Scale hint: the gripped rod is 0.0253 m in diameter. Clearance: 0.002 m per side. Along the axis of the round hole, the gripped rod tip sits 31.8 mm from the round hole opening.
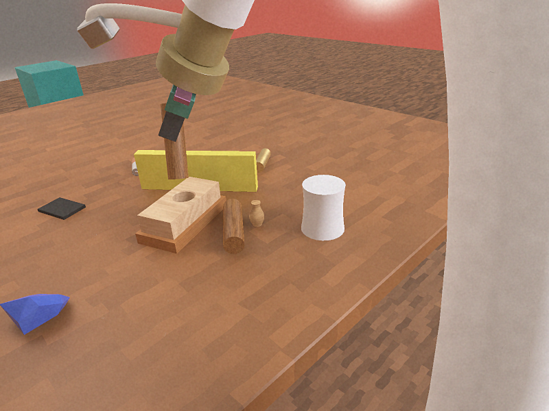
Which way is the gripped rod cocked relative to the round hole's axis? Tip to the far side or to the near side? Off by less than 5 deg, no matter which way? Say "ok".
Near side
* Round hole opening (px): (183, 196)
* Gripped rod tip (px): (178, 178)
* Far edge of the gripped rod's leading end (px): (178, 177)
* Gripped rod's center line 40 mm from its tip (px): (175, 146)
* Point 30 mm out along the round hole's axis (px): (180, 175)
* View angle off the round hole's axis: 62 deg
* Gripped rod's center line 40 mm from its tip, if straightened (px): (173, 148)
